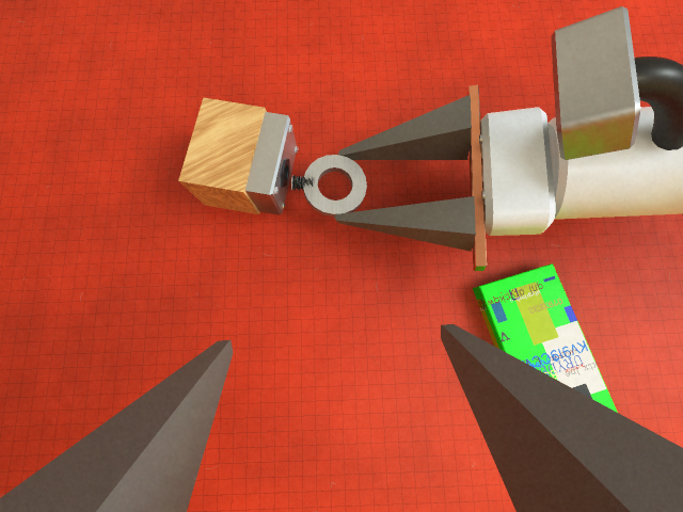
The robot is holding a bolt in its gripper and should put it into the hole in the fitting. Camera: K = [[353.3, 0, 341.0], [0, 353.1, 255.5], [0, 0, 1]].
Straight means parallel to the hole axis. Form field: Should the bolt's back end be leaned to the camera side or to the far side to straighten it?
The back end should be leaned 7° to the camera side.
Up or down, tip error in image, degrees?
Down 5°
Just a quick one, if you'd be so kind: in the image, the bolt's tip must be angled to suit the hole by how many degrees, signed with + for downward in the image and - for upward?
-5°
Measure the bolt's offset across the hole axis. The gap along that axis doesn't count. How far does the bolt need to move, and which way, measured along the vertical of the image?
5.3 mm toward the top
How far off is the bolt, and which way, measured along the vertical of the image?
5.3 mm toward the bottom
